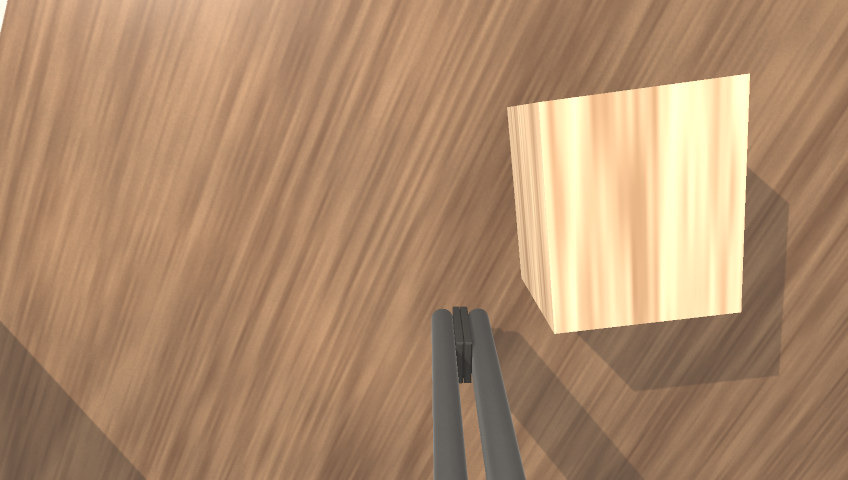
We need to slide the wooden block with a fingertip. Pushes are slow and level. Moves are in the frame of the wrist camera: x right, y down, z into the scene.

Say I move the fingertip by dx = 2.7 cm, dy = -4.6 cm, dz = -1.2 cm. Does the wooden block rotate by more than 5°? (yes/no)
yes
